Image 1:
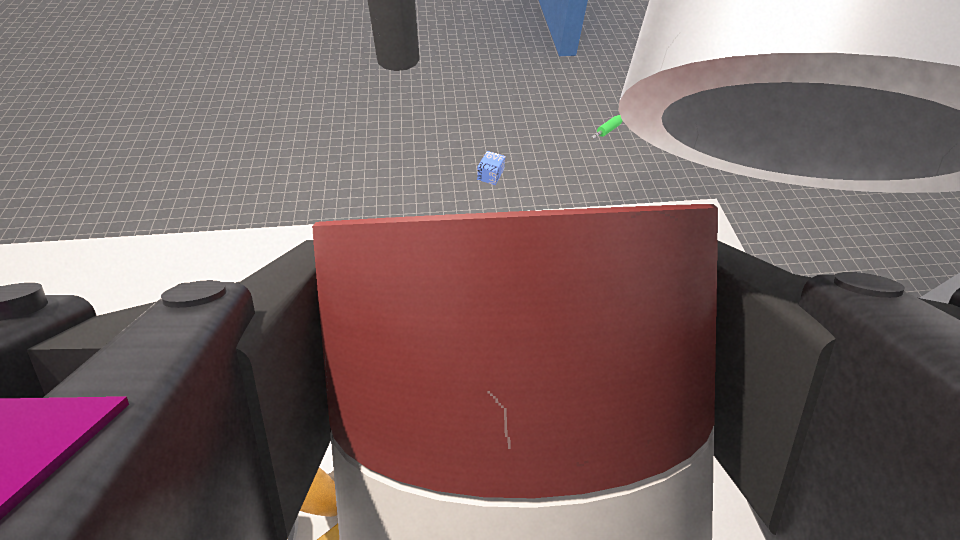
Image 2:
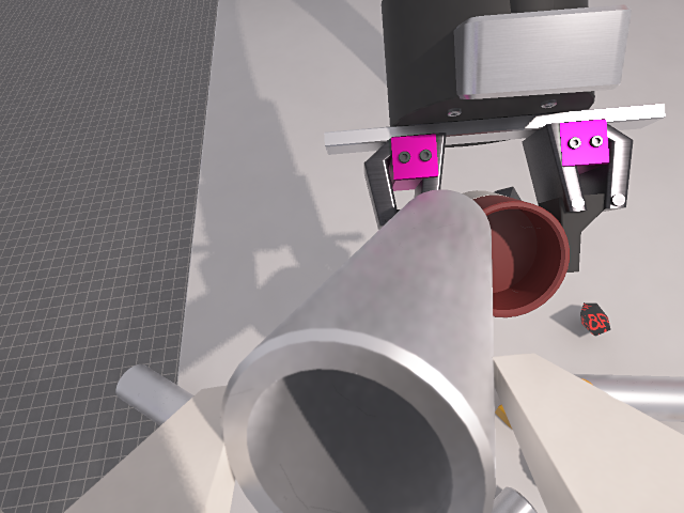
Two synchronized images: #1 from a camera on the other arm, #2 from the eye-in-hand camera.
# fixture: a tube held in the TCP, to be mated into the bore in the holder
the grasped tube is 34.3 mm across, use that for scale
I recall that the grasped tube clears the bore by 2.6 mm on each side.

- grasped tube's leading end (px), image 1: [800, 140]
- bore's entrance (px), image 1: [508, 214]
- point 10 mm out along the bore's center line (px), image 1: [505, 129]
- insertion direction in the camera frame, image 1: [0.04, 0.99, 0.12]
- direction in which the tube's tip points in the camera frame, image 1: [-0.27, 0.96, 0.09]
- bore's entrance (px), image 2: [509, 261]
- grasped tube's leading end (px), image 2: [440, 237]
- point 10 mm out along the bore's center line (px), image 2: [520, 268]
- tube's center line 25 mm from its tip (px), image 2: [432, 256]
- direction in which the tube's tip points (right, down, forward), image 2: [0.31, -0.28, 0.91]
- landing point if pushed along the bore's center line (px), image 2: [437, 234]
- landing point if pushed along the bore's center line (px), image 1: [798, 199]
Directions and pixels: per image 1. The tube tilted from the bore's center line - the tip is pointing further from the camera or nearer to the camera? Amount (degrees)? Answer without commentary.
8° nearer
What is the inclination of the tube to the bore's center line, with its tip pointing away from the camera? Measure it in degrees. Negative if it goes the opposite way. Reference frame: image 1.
-8
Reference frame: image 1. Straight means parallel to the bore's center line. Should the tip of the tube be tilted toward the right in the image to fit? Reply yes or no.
yes
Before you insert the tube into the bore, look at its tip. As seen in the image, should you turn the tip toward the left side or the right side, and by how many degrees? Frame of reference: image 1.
The right side, 17 degrees
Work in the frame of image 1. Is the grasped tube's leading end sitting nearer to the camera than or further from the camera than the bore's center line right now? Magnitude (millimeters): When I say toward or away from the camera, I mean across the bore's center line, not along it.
2.6 mm nearer
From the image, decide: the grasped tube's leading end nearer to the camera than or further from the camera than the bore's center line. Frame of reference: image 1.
nearer
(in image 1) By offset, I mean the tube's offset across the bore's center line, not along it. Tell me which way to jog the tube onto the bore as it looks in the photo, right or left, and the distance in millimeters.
Left, 29.4 millimeters
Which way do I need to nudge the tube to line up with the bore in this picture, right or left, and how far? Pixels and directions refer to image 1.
Left, 29.4 mm
